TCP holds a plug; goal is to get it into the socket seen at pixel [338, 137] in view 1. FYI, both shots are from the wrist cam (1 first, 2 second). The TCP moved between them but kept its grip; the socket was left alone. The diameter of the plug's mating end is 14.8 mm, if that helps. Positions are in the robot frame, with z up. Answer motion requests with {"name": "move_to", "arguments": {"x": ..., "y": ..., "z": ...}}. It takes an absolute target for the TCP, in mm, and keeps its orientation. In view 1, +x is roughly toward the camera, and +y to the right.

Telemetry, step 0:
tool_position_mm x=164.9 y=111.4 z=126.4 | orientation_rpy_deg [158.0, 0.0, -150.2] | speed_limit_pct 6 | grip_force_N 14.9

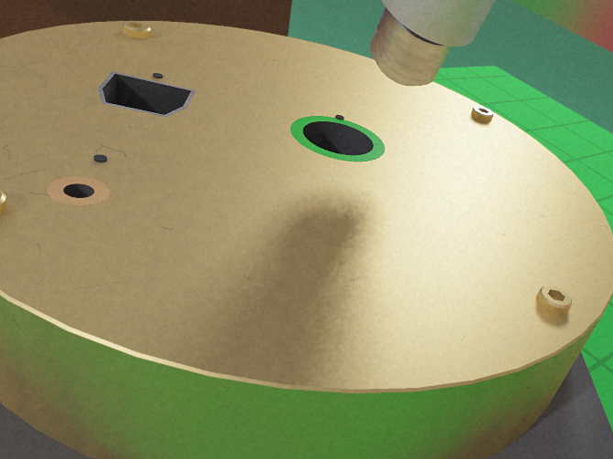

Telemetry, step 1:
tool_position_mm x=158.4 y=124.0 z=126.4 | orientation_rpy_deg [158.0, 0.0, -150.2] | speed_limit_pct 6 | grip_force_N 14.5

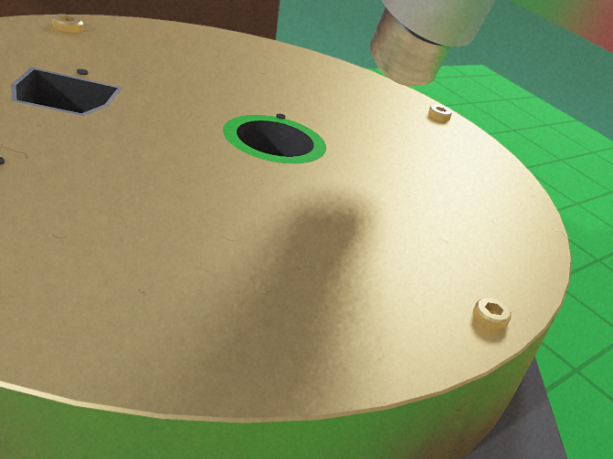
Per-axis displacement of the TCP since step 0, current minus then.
x=-6.5 y=12.6 z=0.0
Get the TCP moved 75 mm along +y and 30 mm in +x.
{"name": "move_to", "arguments": {"x": 188.4, "y": 199.0, "z": 126.4}}
